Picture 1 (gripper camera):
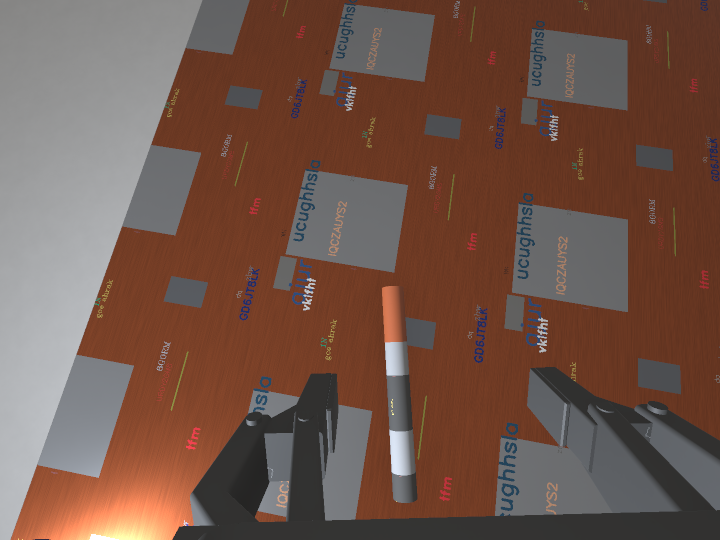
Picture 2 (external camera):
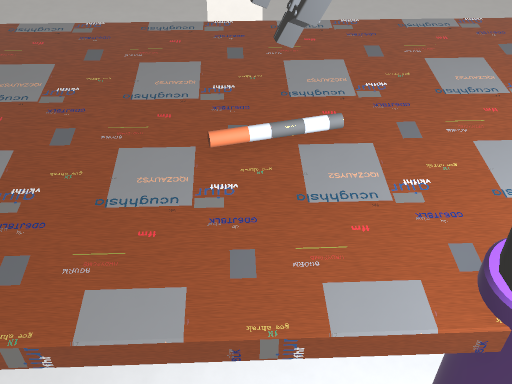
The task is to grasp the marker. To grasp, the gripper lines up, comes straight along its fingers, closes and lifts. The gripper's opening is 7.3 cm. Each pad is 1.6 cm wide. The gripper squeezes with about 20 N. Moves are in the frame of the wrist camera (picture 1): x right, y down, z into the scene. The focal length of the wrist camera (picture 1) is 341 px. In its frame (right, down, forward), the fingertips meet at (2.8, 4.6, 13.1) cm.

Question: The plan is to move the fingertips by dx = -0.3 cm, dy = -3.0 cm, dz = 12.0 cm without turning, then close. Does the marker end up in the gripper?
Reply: Yes
